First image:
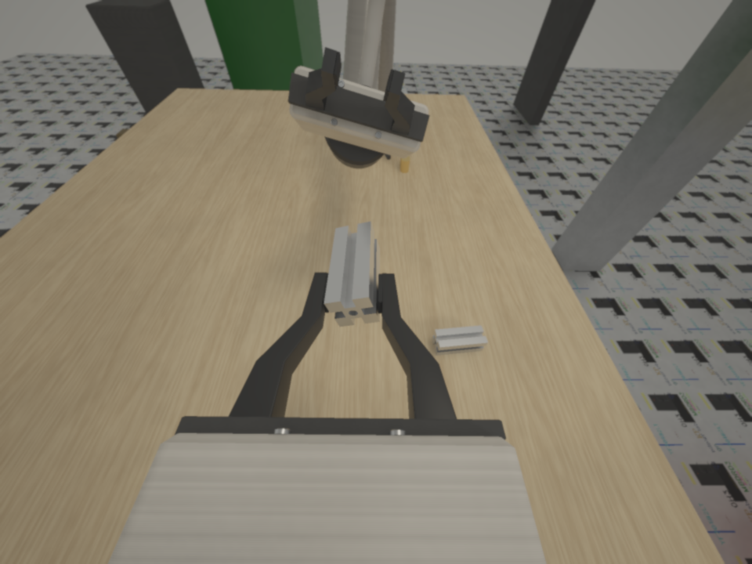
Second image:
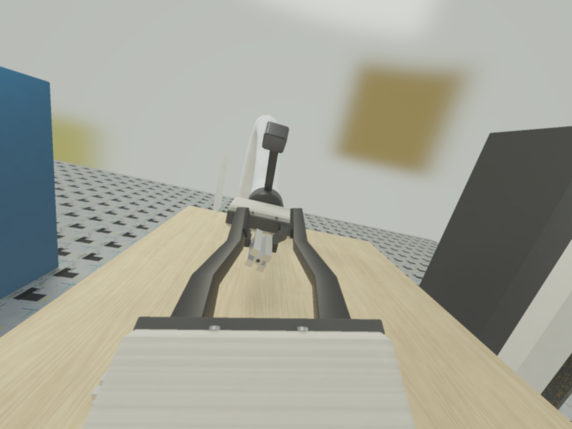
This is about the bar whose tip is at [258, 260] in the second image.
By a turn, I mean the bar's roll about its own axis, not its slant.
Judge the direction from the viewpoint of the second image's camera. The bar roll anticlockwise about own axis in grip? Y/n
No
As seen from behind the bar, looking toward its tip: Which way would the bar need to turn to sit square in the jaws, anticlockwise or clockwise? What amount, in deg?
15° clockwise
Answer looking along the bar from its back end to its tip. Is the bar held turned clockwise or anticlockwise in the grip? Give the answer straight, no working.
Anticlockwise
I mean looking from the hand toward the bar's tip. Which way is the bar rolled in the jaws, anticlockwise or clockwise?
Anticlockwise
